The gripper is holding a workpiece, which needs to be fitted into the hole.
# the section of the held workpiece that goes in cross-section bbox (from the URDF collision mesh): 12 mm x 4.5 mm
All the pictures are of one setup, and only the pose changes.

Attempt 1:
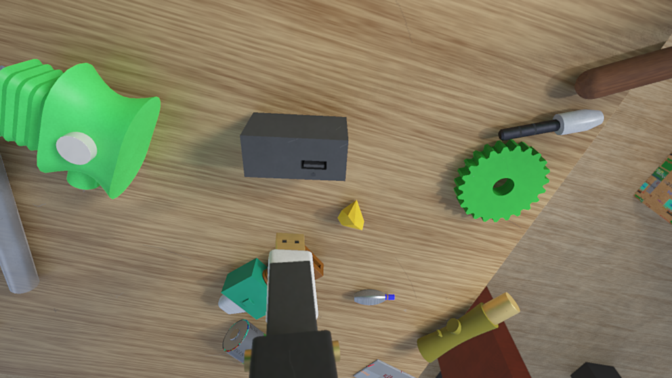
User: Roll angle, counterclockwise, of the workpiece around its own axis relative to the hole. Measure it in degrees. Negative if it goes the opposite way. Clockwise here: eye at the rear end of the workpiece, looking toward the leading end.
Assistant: -8

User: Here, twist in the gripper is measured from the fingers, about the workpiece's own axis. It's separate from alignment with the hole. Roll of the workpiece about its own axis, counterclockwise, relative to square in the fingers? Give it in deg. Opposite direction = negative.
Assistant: -8

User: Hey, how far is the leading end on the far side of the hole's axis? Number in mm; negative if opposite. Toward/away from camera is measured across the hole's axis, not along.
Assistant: 22.4

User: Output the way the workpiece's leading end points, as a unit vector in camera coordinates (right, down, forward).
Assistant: [-0.15, -0.54, 0.83]

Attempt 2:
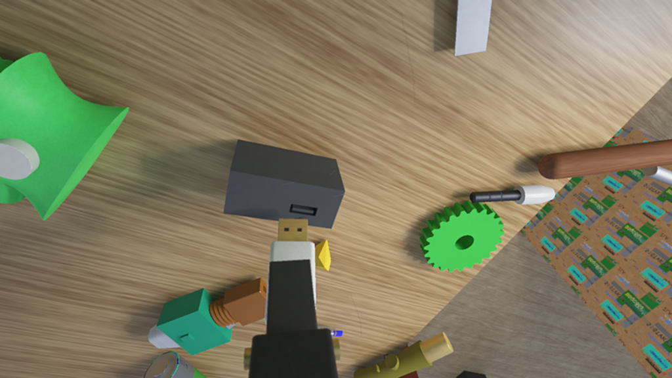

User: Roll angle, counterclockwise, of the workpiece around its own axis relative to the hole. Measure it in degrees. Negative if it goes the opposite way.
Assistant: 11

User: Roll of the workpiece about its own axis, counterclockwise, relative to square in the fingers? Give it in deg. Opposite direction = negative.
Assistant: -4

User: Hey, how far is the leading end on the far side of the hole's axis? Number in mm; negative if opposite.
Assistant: -0.6

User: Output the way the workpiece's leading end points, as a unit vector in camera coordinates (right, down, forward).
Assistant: [-0.07, -0.74, 0.67]

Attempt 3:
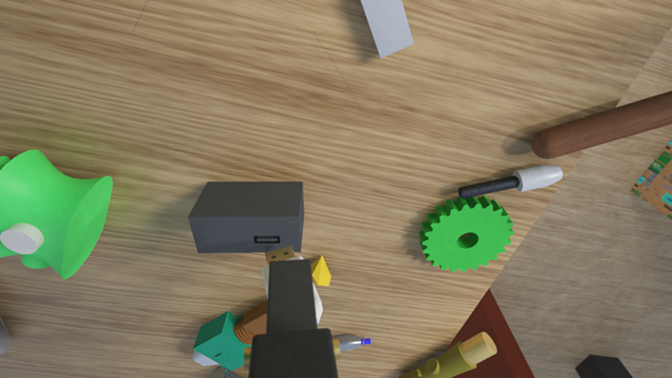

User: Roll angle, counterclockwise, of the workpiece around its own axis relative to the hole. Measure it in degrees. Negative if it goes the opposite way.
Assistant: 7

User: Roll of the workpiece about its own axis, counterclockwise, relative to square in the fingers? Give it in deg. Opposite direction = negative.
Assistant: 7

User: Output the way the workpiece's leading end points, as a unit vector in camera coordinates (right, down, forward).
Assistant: [-0.32, -0.32, 0.89]

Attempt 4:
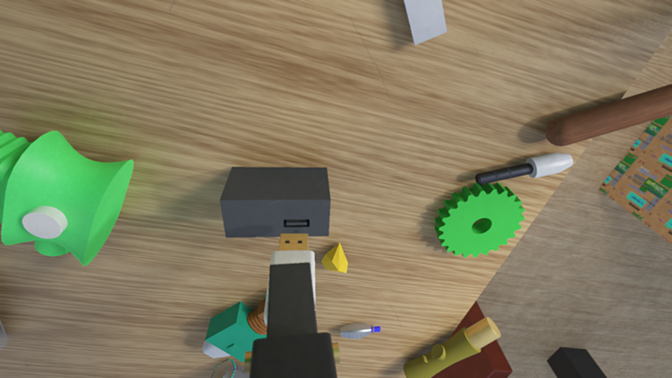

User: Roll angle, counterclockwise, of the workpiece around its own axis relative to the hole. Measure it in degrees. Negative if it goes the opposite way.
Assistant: 0

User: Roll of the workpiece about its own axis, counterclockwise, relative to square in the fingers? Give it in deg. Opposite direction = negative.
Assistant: 0

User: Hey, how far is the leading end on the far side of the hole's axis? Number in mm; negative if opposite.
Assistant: -1.5

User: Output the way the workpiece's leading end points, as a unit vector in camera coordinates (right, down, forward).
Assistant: [-0.08, -0.54, 0.84]

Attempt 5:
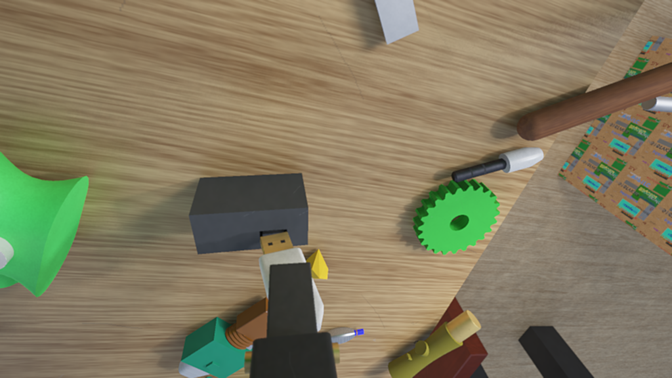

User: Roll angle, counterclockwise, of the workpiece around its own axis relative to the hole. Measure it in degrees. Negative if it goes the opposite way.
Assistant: 0

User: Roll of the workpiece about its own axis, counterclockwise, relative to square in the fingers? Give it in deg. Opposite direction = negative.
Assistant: 0

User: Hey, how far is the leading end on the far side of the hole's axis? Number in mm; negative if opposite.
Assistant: -2.0

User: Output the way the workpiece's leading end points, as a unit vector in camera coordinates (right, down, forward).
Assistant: [-0.36, -0.53, 0.77]

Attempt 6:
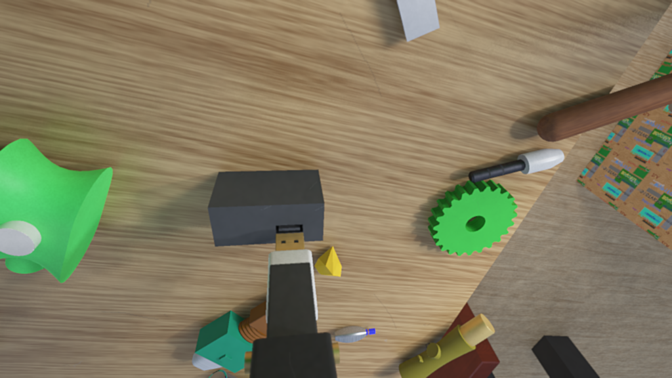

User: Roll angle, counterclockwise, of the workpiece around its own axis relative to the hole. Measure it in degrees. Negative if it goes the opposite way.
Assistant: 0

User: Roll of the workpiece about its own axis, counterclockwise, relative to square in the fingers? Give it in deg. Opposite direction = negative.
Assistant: 0

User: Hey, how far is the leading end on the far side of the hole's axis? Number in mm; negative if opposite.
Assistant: 0.0

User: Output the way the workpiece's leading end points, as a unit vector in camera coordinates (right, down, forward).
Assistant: [-0.15, -0.54, 0.83]

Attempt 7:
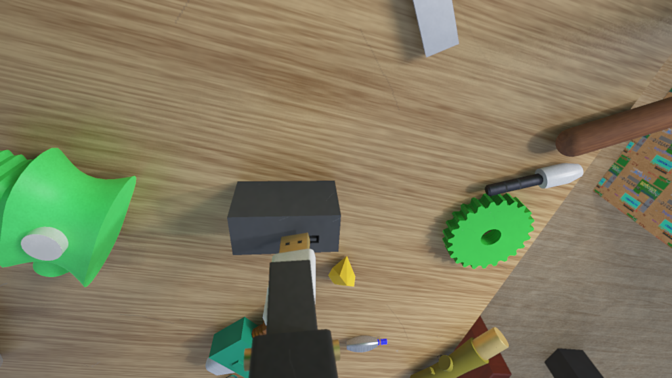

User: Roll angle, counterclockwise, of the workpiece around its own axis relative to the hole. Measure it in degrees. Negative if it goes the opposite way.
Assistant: 12

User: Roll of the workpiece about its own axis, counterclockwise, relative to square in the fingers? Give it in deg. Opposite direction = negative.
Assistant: 12

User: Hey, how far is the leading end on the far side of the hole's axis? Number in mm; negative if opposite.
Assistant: -4.1

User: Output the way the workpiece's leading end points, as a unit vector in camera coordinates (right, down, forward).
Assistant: [-0.06, -0.52, 0.85]

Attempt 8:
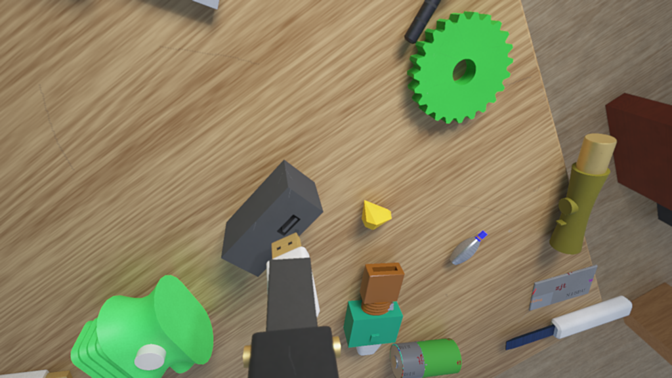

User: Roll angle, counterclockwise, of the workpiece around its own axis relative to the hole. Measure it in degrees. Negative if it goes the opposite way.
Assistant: -24

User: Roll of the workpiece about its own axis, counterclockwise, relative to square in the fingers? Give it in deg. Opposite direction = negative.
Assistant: 24

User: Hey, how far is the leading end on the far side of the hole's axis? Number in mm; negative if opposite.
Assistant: 0.1

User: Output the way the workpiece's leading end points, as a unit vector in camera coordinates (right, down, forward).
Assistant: [-0.21, -0.48, 0.85]
